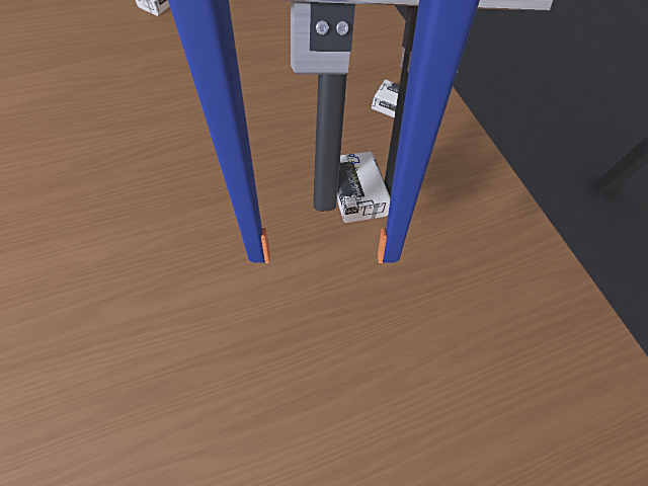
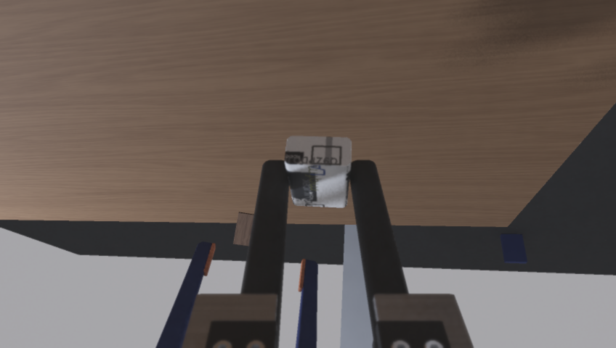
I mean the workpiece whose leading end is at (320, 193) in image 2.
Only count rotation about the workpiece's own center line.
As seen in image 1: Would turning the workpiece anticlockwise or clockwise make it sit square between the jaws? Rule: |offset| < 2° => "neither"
Clockwise

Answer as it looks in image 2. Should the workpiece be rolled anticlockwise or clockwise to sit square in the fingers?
Anticlockwise
